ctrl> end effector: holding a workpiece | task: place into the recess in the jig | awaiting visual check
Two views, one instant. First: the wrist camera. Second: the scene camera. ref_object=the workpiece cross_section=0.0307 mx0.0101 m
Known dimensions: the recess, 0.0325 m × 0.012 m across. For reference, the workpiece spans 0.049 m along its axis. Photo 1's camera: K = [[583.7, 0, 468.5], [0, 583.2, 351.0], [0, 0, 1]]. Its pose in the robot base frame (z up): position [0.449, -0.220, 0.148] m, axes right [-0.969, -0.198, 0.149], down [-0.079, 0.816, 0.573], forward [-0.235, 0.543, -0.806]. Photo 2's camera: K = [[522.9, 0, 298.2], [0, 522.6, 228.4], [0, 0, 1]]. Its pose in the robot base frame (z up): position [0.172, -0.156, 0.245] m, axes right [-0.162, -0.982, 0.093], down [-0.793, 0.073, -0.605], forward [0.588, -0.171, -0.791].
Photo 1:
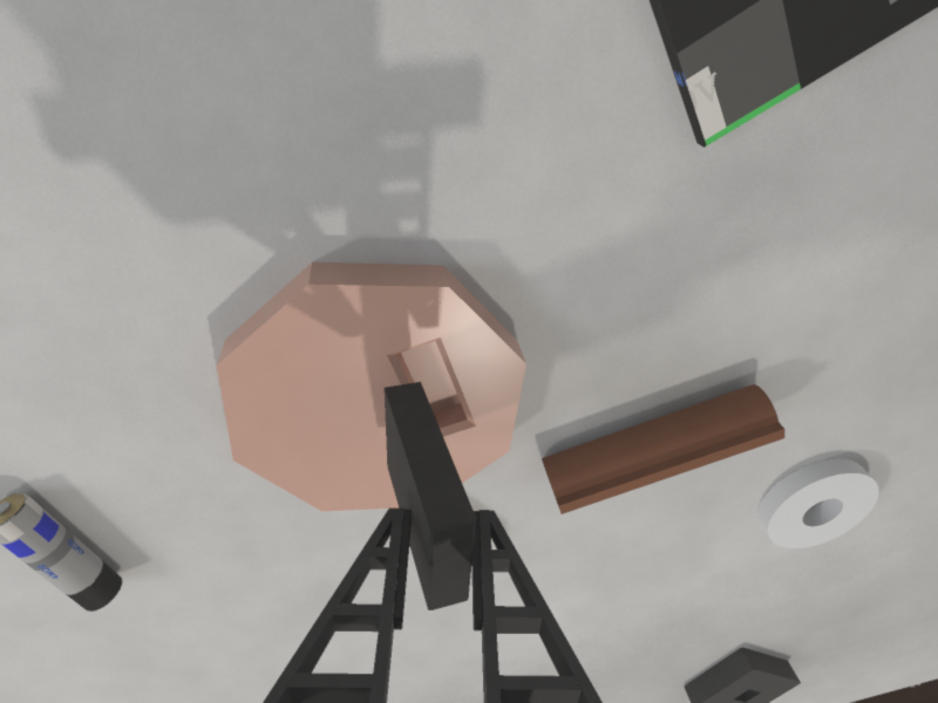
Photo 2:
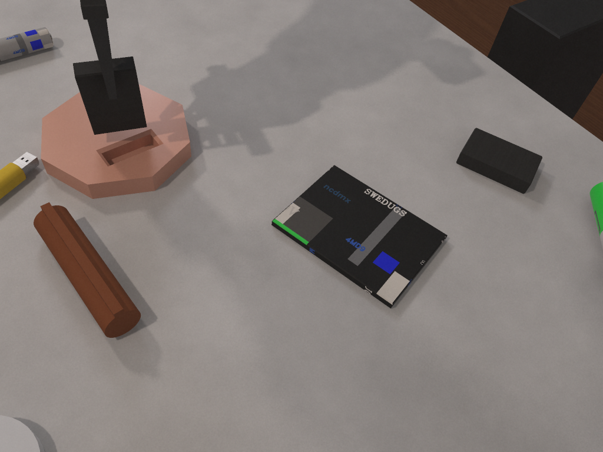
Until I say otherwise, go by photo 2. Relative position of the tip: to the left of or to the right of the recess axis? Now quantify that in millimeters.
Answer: Left, 3.1 mm
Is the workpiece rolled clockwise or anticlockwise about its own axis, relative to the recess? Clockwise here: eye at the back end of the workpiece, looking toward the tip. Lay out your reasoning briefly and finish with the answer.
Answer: Across its tip, its midline runs from [94, 128] to [144, 121]
Matched to the recess, that would run from [97, 135] to [141, 115]
So it's rolled about 19° clockwise
So: Clockwise
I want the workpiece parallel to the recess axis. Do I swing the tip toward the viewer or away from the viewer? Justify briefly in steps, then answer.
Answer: If it were straight, the workpiece would be seen about 49° from end-on
It's seen about 40° from end-on
Its back end leans 49 - 40 = 9° toward the viewer, so its tip points away from the viewer
So: Toward
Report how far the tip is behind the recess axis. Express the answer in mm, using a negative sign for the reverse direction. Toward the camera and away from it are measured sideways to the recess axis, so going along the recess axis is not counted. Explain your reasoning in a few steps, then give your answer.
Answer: Photo 2: tip at [119, 125], recess at [130, 146]
Photo 1: tip at [402, 424], recess at [434, 392]
Let g be the gap along the axis, d the offset away from photo 2's camera, and s the offset to the right in photo 2
s ≈ -3.1 mm
In photo 2 it looks 13.8 mm out along the axis: 0.73 g + 0.68 d = 13.8
In photo 1 it looks -10.3 mm across the axis (right is positive): -0.99 d + 0.11 s = -10.3
Solving: g = 9.5 mm, d = 10.1 mm
So: 10.1
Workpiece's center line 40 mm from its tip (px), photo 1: [440, 537]
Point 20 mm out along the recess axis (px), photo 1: [441, 439]
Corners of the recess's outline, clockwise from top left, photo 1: [396, 358], [436, 344], [468, 423], [432, 435]
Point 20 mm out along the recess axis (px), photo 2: [124, 121]
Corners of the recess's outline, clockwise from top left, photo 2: [100, 151], [149, 131], [159, 143], [109, 163]
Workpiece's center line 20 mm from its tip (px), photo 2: [114, 102]
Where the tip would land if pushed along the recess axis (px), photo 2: [122, 136]
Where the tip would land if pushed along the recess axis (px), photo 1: [400, 403]
